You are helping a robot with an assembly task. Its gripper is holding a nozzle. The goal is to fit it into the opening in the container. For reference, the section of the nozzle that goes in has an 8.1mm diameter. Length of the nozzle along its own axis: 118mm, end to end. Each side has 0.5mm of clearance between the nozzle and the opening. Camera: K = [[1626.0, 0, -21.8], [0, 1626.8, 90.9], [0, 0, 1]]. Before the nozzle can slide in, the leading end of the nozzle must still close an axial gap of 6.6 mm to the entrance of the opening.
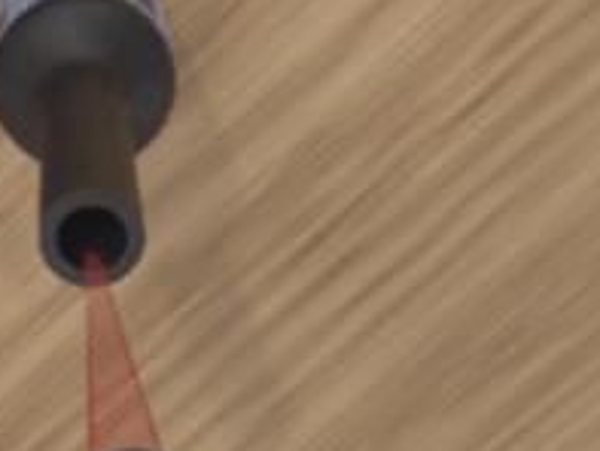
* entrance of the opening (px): (91, 238)

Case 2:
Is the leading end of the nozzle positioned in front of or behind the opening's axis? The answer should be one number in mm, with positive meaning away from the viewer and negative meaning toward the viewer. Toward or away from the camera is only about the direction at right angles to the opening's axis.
-0.1
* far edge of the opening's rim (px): (93, 271)
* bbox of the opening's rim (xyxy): [56, 205, 127, 271]
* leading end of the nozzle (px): (92, 258)
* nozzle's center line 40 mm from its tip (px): (119, 420)
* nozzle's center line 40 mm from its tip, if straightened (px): (101, 418)

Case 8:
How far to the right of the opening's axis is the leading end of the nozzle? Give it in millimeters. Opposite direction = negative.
0.0

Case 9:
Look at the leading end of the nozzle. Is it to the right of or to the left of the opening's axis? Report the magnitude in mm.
0.0 mm
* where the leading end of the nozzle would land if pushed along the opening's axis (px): (91, 238)

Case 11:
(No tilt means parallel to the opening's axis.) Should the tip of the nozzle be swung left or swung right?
It should be swung right.
